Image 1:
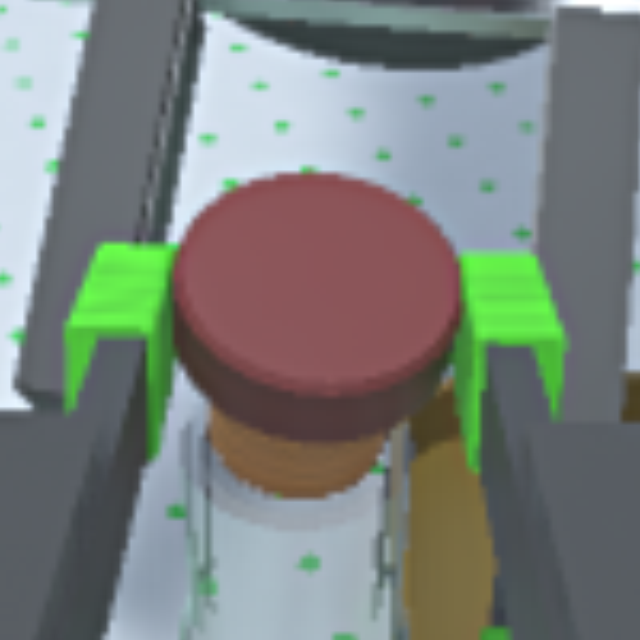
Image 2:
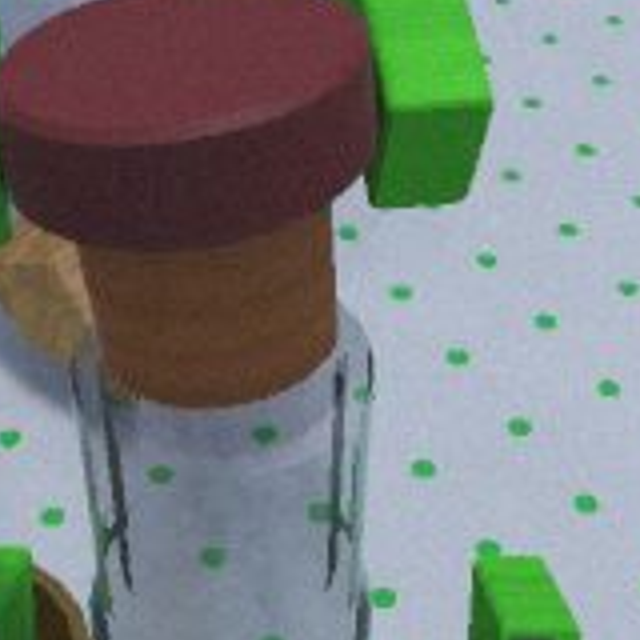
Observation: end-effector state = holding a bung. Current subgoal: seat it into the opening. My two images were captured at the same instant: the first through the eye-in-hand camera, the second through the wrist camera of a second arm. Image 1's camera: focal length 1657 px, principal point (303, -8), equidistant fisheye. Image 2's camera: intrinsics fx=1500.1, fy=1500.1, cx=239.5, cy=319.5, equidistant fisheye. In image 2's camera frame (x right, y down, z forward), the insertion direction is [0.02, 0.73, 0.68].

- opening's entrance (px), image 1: (296, 445)
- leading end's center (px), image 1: (297, 425)
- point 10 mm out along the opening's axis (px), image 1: (297, 389)
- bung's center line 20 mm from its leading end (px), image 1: (312, 328)
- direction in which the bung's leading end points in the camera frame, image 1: [-0.09, 0.76, 0.64]
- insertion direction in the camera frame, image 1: [-0.01, 0.87, 0.50]
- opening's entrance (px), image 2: (222, 364)
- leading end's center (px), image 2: (221, 337)
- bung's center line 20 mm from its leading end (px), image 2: (191, 152)
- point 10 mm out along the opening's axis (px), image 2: (219, 287)
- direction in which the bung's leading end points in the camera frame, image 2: [0.12, 0.82, 0.55]
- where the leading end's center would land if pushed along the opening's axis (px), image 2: (222, 364)
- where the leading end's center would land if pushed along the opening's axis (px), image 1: (296, 445)

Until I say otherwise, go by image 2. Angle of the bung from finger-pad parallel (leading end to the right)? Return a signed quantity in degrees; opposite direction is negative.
4.9

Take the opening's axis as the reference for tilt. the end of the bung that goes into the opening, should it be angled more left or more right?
left

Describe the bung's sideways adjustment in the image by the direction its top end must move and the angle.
Right, 5.8°

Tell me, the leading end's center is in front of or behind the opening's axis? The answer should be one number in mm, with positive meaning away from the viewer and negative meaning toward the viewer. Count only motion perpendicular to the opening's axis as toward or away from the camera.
0

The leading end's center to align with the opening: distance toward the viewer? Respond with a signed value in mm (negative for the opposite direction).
0

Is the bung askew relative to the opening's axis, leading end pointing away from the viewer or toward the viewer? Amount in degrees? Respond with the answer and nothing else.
toward, 9.6 degrees

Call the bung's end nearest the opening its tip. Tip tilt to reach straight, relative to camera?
9.6° away from the camera.

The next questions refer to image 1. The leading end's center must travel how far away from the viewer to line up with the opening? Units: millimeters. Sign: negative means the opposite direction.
0
